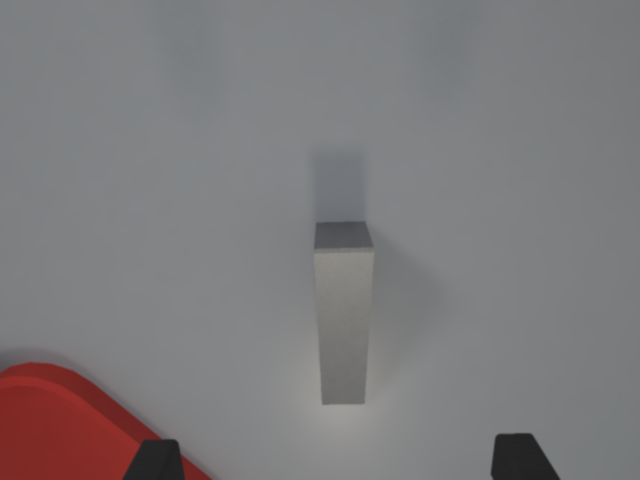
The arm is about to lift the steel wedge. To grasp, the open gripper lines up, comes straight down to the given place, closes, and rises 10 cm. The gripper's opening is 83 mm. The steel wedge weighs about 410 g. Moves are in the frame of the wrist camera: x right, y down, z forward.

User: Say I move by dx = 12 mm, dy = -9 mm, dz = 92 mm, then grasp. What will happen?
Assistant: It's held firmly, and lifts cleanly.

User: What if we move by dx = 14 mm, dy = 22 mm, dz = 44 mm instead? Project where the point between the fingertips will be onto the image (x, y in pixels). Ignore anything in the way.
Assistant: [369, 453]

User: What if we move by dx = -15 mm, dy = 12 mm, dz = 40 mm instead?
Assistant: [291, 431]
